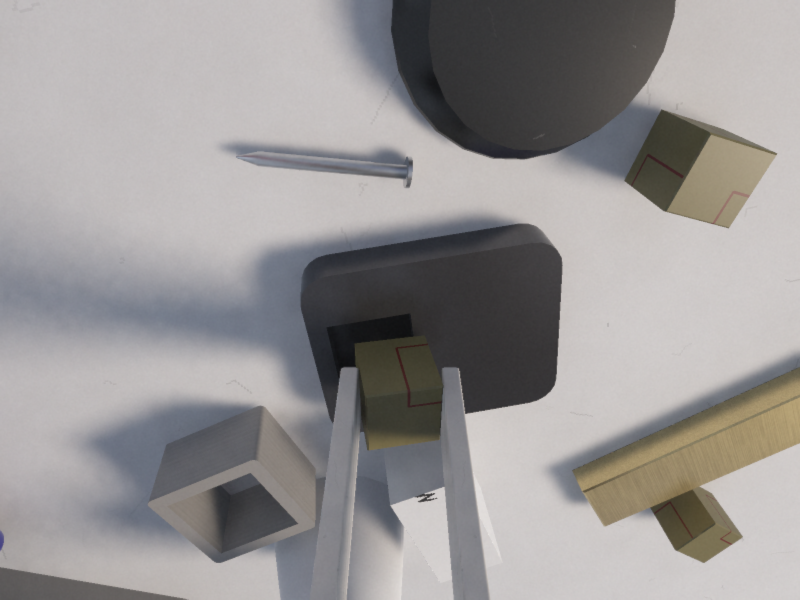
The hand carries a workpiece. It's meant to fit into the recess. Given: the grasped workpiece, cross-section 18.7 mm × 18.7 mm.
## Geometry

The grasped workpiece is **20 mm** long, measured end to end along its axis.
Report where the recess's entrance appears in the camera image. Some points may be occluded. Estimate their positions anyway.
x=374, y=353
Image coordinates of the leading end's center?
x=389, y=365
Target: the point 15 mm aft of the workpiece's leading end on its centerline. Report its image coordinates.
x=400, y=404
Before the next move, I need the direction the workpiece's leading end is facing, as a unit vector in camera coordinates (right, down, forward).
[-0.19, -0.55, 0.82]
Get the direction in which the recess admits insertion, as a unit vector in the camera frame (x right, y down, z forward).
[-0.12, -0.54, 0.83]
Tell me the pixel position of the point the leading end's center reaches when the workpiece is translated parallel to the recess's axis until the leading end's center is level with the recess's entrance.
x=389, y=361
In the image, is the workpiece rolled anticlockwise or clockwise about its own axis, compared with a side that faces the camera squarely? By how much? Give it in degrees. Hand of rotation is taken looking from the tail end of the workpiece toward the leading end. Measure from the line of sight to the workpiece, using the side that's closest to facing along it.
11° clockwise
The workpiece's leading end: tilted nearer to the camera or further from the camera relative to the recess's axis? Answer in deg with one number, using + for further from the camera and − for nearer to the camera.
-1
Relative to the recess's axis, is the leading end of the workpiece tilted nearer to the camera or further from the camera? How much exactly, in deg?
1° nearer
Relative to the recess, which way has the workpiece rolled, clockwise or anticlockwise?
clockwise
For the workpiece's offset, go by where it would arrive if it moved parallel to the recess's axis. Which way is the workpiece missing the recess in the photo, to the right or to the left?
It's missing it to the right.
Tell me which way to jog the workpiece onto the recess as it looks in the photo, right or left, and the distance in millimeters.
Left, 3.6 millimeters
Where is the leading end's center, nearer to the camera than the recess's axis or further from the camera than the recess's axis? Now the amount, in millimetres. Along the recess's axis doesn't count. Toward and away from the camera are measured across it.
3.5 mm further
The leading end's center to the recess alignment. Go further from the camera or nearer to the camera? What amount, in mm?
3.5 mm nearer
